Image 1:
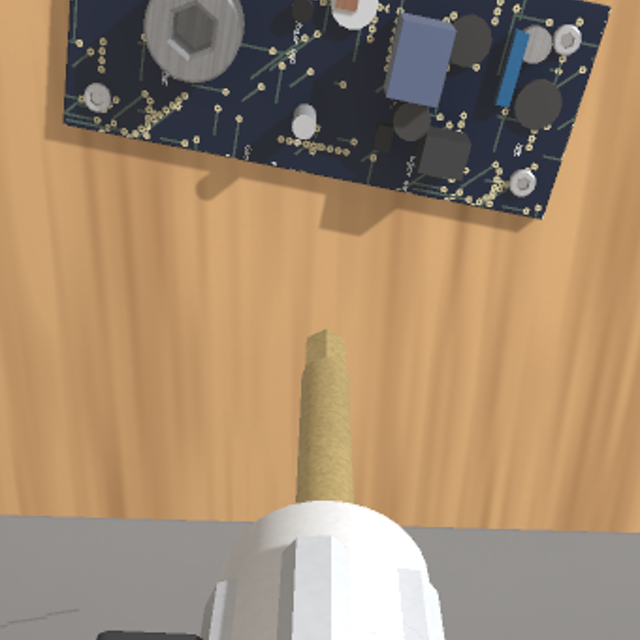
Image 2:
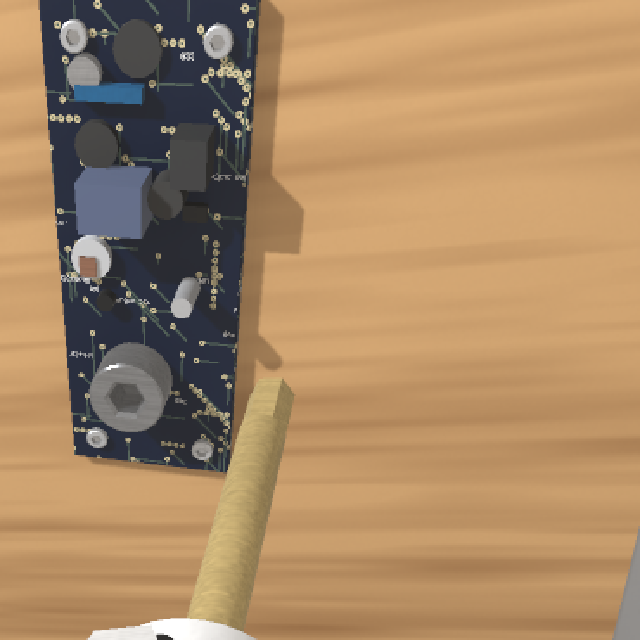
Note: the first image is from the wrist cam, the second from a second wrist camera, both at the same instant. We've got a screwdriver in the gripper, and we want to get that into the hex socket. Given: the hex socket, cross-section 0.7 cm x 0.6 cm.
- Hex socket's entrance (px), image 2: [125, 400]
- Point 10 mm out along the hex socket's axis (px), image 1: [184, 41]
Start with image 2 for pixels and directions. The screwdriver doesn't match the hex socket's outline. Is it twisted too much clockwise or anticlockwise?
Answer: anticlockwise
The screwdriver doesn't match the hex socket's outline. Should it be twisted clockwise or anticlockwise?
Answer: clockwise
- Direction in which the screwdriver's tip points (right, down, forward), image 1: [0.03, -0.56, 0.83]
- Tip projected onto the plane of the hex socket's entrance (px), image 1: [325, 259]
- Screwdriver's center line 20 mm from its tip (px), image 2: [250, 480]
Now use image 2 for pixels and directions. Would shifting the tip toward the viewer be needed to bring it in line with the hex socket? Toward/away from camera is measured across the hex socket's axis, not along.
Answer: No
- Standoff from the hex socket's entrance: 36 mm
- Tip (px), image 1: [325, 348]
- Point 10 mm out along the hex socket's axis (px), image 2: [112, 429]
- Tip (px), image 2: [272, 394]
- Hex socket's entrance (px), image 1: [192, 30]
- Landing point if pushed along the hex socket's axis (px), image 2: [302, 275]
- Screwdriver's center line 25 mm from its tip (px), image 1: [324, 435]
